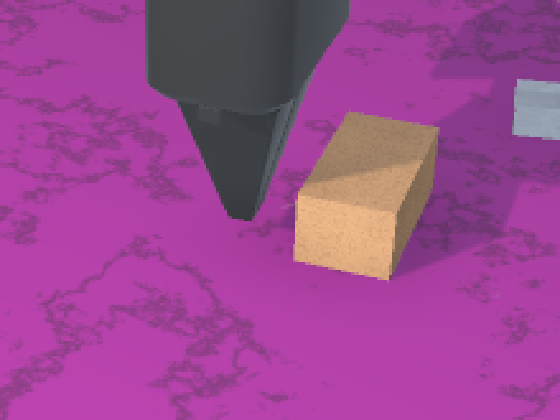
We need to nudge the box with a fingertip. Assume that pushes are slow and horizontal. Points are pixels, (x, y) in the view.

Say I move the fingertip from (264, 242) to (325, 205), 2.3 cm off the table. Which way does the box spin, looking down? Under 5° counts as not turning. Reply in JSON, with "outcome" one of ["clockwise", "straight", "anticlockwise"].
{"outcome": "straight"}
